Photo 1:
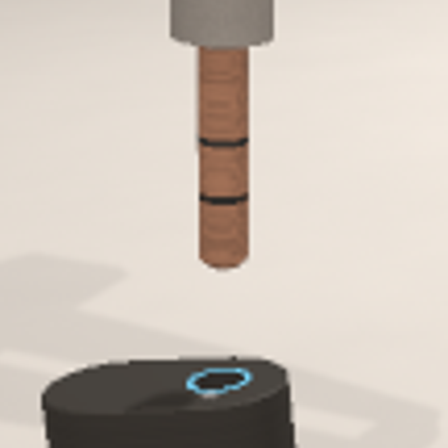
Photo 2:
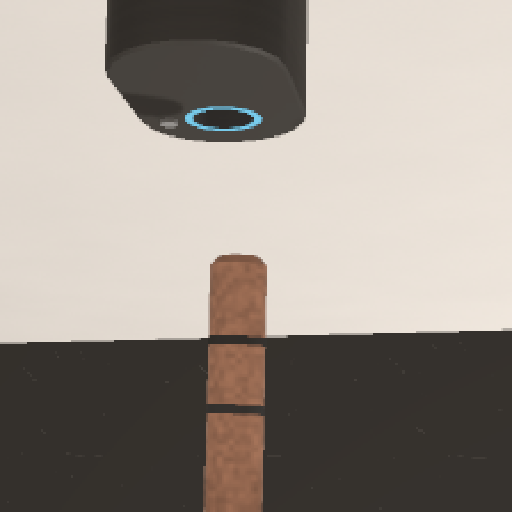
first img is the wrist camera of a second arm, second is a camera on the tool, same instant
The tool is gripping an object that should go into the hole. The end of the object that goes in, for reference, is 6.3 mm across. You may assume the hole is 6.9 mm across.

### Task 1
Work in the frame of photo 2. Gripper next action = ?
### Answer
Swing the object's rear end 6.2° toward the camera, pivoting on its tip. Move the object 2 mm left and 2 mm toward the camera. Then slide it straight in.
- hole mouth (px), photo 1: x=218, y=380
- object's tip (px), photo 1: x=223, y=263
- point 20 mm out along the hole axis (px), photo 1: x=202, y=235
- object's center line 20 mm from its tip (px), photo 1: x=222, y=115
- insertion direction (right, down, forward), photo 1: [0.04, 0.95, 0.32]
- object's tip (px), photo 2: x=239, y=256
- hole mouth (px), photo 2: x=223, y=118
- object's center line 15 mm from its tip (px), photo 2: x=235, y=391
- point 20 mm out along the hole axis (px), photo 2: x=218, y=292
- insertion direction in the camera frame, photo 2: [0.04, -0.98, 0.21]
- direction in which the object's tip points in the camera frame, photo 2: [0.04, -0.99, 0.11]
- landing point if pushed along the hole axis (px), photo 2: x=242, y=123
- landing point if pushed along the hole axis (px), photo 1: x=236, y=374
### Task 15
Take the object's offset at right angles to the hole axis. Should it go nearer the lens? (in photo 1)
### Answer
Yes
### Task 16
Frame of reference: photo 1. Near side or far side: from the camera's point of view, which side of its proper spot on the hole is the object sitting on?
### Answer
Far side
